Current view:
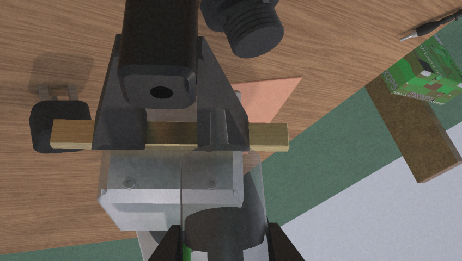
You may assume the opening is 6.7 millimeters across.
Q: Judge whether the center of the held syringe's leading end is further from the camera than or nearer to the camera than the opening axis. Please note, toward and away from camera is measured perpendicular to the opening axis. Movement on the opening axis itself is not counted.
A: Further
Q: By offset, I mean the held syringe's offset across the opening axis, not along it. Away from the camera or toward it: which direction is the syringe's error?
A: Away from the camera.
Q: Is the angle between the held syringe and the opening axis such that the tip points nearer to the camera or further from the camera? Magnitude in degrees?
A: Further, 2.4°
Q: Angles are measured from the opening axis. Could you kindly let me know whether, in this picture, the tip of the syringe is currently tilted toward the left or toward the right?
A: The tip is tilted toward the left.
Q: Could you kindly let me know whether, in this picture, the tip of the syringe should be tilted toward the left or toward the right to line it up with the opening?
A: The tip should be tilted toward the right.
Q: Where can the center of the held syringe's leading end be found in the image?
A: (217, 111)
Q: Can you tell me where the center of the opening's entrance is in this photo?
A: (161, 92)
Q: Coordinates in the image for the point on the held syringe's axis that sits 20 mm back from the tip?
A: (220, 169)
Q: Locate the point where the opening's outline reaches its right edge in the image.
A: (173, 93)
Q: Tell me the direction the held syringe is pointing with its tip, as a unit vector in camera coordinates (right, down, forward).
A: [-0.06, -0.87, 0.49]
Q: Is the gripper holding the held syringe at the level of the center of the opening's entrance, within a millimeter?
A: Yes
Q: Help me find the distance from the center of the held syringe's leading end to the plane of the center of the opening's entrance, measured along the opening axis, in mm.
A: 0.3 mm
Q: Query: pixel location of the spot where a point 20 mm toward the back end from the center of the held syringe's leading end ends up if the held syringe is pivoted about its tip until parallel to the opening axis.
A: (217, 170)
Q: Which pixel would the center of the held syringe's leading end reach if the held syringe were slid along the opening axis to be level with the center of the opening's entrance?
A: (217, 111)
